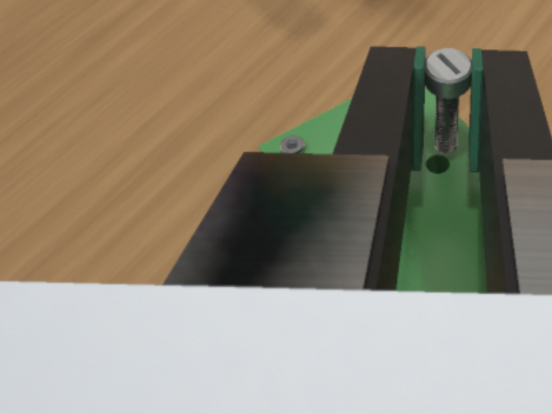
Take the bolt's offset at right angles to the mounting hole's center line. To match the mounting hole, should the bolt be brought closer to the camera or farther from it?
Closer
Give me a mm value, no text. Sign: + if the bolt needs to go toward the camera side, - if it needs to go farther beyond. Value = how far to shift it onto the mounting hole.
2.7
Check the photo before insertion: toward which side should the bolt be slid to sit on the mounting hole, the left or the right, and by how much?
The left, 1.7 mm
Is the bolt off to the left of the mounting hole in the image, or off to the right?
It's off to the right.
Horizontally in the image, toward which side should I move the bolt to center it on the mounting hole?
The left.
